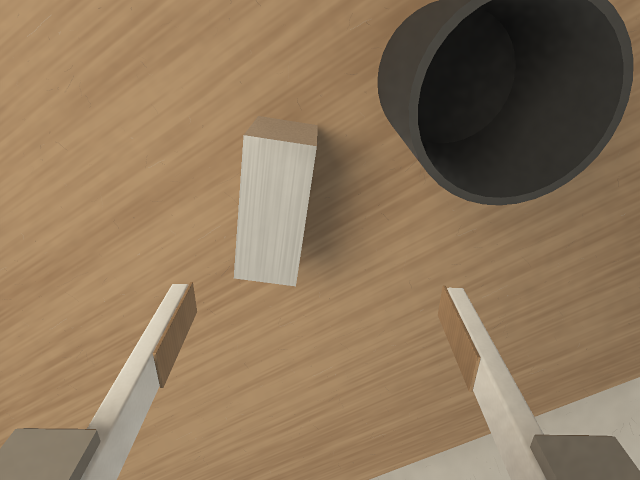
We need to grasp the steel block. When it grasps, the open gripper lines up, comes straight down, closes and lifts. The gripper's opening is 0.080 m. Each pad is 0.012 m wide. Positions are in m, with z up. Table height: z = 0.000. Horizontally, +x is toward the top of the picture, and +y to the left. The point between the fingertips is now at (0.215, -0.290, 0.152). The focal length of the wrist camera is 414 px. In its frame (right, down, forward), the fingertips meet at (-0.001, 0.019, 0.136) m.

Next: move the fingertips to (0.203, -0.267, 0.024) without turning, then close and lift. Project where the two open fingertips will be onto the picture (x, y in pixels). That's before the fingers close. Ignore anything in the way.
(217, 195) and (346, 197)

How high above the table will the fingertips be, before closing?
0.024 m

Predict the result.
It's held firmly, and lifts cleanly.

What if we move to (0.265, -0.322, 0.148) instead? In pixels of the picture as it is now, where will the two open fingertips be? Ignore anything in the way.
(290, 143) and (573, 147)

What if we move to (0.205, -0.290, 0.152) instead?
(199, 323) and (435, 327)

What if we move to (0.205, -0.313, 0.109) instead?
(278, 261) and (464, 263)

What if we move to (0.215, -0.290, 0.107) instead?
(224, 236) and (412, 239)

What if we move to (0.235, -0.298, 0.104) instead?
(241, 190) and (436, 193)

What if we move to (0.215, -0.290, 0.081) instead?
(235, 212) and (402, 215)

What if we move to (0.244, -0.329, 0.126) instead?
(315, 189) and (542, 192)

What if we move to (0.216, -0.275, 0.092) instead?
(197, 221) and (373, 223)
